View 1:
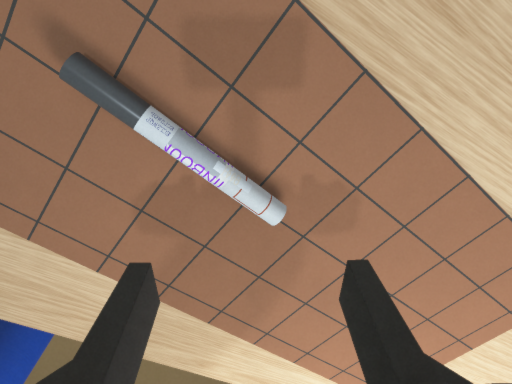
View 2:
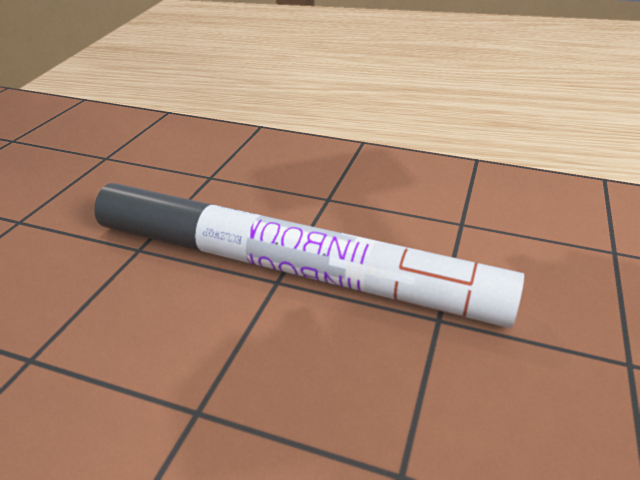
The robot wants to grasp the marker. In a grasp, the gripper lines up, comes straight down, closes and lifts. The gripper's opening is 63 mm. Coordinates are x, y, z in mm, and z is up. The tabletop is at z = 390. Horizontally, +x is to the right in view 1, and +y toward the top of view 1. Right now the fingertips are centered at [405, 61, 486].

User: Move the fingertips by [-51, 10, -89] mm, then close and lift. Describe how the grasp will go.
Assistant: A finger hits the marker on the way in.
